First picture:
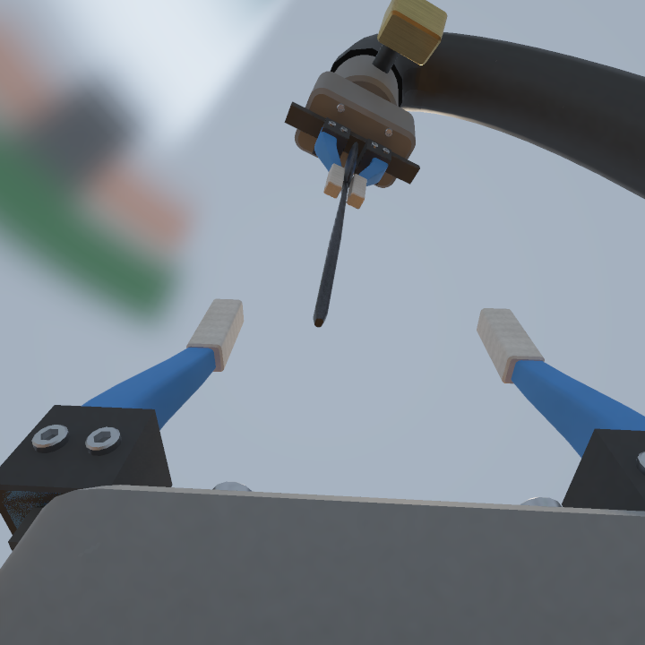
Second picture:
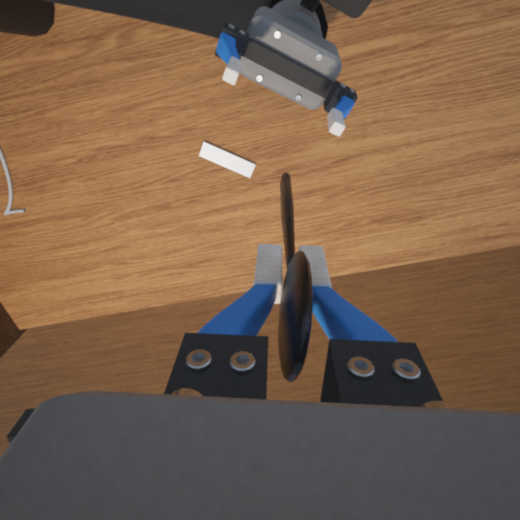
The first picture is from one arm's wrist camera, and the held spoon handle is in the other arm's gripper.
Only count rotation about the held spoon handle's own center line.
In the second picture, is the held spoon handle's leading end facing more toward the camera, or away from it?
away
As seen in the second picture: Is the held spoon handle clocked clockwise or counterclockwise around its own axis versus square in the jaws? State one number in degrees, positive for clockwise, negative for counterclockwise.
10
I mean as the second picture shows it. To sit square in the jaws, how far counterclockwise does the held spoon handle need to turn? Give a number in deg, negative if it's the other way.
10
